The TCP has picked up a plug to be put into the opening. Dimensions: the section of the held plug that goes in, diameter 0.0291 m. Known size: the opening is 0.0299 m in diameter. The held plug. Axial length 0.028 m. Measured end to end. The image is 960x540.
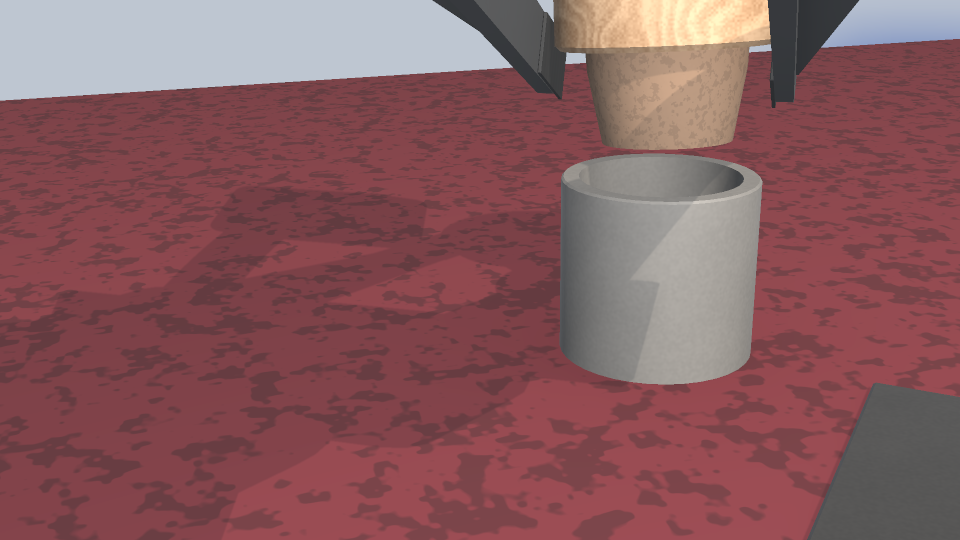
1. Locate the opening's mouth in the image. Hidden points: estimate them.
(660, 175)
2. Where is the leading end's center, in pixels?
(666, 140)
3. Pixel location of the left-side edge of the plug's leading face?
(602, 142)
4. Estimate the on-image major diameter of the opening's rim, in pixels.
164 px
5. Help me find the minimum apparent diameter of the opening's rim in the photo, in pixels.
40 px
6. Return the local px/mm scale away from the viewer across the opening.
1.3
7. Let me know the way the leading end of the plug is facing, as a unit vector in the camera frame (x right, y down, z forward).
[0.05, 0.97, 0.23]
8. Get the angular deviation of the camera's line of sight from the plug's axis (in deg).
83°
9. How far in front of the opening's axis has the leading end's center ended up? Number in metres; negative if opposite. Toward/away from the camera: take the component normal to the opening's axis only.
-0.0053
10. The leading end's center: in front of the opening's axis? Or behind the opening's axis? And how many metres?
behind, 0.0053 m
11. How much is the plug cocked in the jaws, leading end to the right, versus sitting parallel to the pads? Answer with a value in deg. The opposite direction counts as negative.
3
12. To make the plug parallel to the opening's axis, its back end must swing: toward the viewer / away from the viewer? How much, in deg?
toward, 5°
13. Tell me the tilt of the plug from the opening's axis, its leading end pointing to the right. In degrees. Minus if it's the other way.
3
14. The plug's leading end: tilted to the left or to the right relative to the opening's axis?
right
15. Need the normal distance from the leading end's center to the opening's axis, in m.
0.0053 m
